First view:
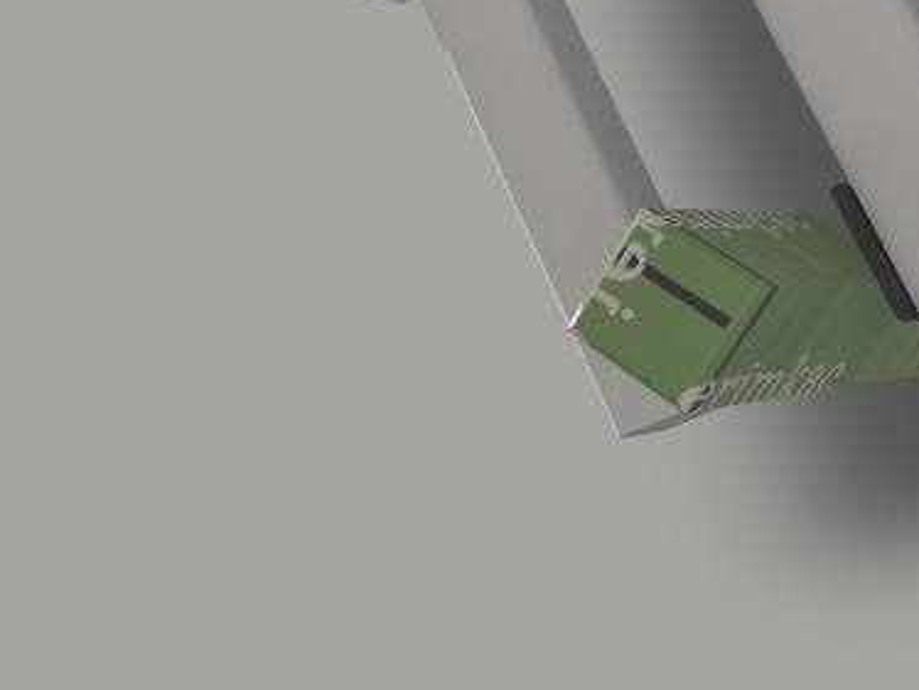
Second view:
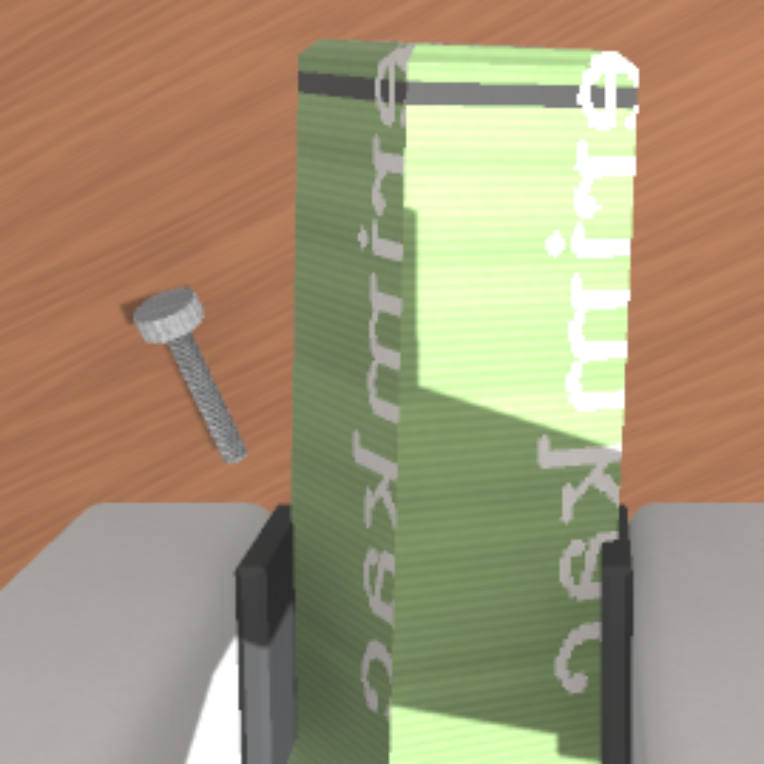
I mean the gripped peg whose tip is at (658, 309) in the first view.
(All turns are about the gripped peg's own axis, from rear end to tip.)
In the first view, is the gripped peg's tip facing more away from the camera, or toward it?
Toward

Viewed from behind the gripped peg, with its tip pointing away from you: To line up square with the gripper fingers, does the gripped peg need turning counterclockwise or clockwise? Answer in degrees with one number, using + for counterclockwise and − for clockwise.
31

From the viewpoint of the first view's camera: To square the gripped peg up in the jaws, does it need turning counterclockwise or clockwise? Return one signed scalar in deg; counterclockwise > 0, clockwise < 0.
-31

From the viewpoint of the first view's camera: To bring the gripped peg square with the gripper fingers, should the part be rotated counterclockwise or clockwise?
Clockwise

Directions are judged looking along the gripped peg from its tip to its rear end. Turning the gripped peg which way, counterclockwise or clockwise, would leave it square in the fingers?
Clockwise
